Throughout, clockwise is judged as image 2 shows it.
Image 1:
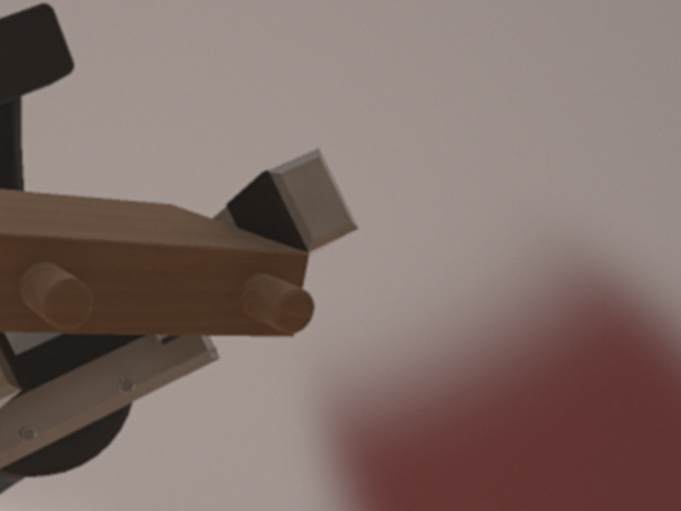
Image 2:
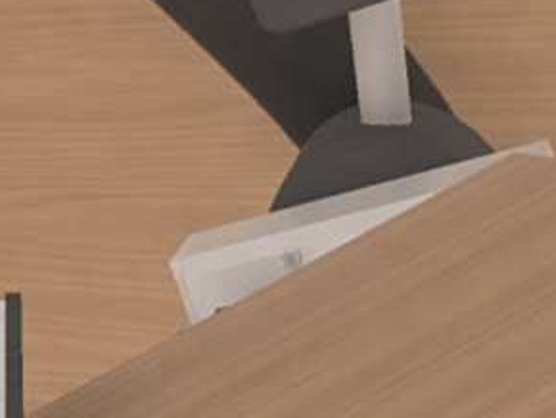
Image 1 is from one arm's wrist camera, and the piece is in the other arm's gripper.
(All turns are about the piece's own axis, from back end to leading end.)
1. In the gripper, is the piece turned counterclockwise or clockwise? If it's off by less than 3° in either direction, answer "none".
Counterclockwise
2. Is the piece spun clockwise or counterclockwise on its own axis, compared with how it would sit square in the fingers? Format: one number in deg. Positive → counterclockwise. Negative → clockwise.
26
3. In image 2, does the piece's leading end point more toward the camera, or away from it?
Away
